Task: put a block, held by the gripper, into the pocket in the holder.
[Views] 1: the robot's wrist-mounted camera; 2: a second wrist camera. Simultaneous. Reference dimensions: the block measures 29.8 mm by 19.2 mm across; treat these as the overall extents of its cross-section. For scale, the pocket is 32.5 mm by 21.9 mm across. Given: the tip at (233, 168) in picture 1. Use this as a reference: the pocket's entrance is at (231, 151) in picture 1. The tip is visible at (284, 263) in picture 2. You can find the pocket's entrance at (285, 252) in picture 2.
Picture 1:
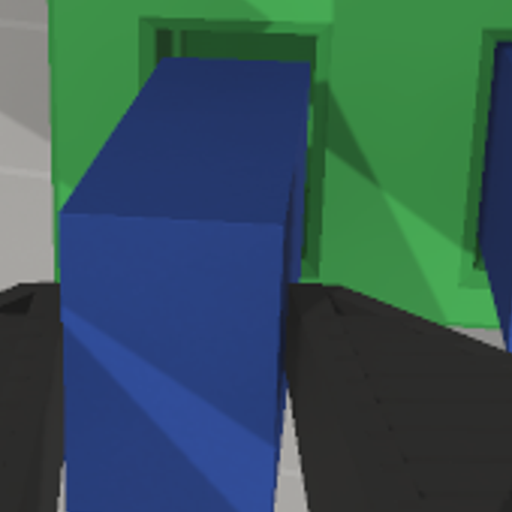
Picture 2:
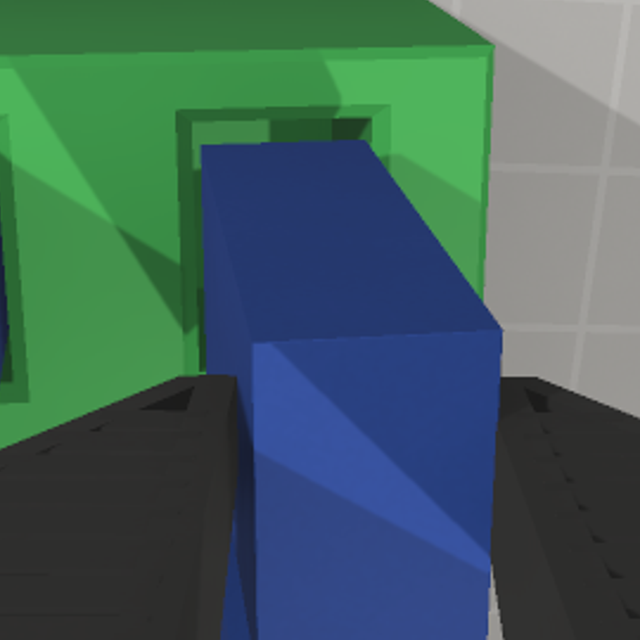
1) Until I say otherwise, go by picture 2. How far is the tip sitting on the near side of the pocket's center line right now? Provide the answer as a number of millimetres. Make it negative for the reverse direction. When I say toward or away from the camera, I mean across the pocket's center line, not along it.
+1
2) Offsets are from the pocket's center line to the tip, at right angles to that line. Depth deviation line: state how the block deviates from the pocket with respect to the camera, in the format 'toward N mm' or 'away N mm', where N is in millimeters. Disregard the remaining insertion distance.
toward 1 mm
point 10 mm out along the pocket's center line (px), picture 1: (223, 173)
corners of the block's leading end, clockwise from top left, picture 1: (163, 56), (310, 62), (300, 276), (161, 267)
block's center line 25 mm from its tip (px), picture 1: (213, 233)
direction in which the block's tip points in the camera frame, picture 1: [0.15, -0.34, 0.93]
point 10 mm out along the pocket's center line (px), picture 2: (295, 278)
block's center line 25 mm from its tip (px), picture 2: (312, 340)
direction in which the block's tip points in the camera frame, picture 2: [-0.15, -0.35, 0.93]
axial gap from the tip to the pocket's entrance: 6 mm
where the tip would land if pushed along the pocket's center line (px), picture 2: (278, 248)
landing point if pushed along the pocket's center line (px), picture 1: (237, 155)
